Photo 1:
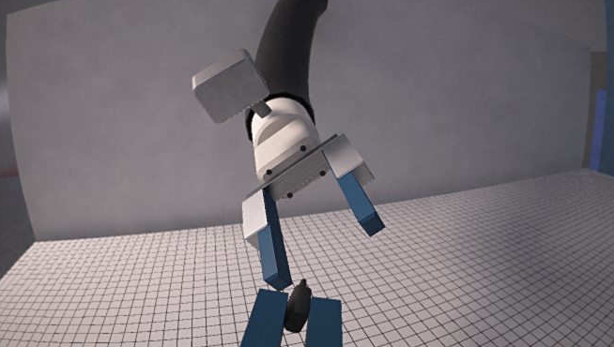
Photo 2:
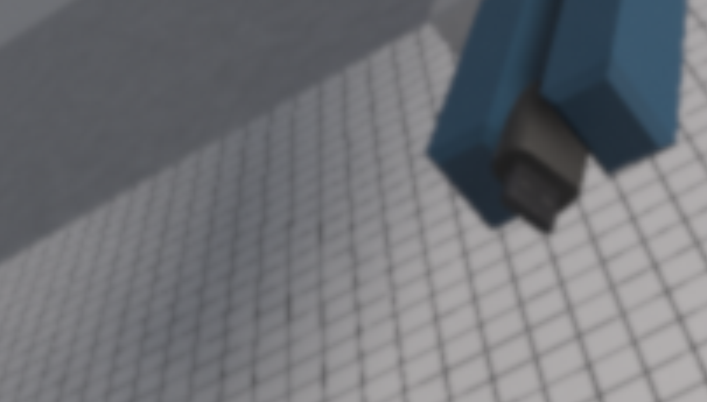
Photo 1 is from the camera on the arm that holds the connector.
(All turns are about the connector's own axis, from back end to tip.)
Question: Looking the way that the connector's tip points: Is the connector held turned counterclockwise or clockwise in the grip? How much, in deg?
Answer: 15 degrees clockwise
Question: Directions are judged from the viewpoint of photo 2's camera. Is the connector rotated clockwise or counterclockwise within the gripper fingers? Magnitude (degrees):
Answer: 15 degrees counterclockwise
